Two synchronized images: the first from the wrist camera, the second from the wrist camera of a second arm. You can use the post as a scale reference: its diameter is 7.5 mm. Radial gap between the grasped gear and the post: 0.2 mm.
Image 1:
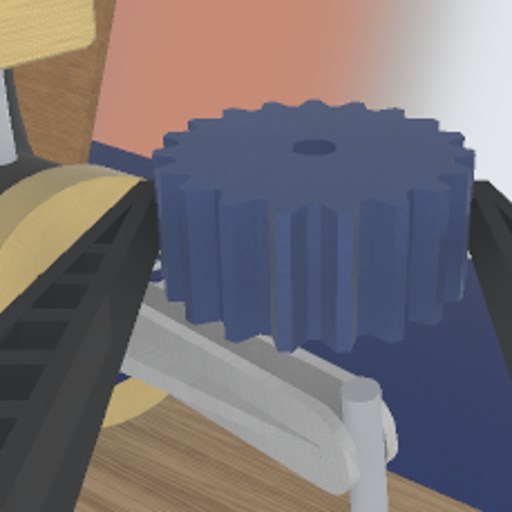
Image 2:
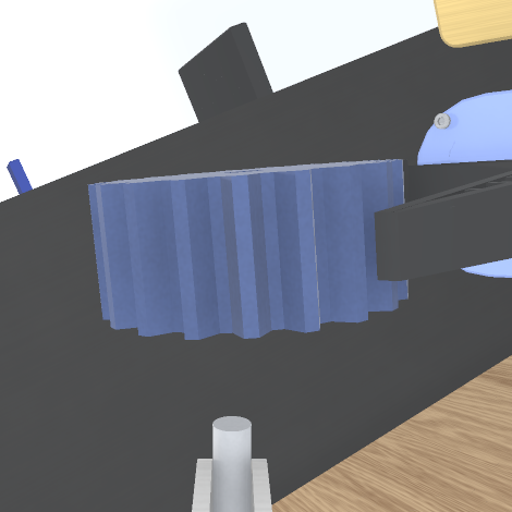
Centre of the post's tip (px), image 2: [232, 423]
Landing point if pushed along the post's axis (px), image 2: [253, 435]
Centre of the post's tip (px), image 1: [360, 389]
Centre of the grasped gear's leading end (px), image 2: [254, 300]
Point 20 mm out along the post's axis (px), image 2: [232, 323]
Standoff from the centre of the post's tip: 25.8 mm
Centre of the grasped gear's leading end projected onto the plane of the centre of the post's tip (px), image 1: [325, 386]
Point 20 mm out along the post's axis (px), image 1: [353, 298]
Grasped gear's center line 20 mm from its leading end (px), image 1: [314, 163]
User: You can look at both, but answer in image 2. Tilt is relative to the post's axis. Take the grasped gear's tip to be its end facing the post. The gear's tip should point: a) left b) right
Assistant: a
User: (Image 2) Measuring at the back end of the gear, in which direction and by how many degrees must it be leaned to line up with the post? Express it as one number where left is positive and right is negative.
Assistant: -5°
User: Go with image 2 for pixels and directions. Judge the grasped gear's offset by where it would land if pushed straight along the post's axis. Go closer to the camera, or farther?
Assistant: Farther.
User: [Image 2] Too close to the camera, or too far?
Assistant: Too close.
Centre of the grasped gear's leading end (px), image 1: [314, 268]
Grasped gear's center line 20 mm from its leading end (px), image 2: [245, 188]
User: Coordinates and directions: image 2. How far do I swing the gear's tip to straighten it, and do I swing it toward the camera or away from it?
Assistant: 2°, away from the camera
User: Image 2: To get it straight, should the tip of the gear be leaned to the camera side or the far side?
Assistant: Lean it 2° to the far side.
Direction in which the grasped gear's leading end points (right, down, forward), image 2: [0.08, 0.98, 0.16]
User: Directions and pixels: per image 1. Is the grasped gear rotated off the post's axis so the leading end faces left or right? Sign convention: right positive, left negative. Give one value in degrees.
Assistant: -5
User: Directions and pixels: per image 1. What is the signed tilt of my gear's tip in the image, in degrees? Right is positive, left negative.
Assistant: -5°
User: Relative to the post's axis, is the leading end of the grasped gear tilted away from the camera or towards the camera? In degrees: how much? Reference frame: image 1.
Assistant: Towards, 1°
